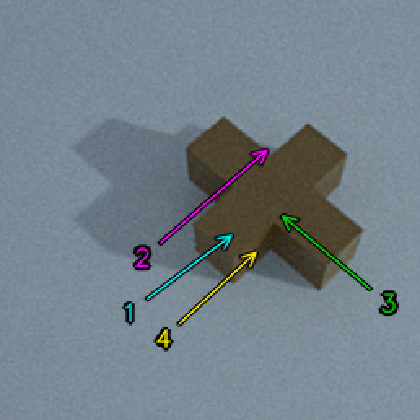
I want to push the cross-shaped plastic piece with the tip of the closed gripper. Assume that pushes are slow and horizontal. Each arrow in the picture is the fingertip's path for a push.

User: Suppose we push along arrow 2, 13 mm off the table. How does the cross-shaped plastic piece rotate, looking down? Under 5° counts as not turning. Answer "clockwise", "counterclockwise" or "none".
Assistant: clockwise
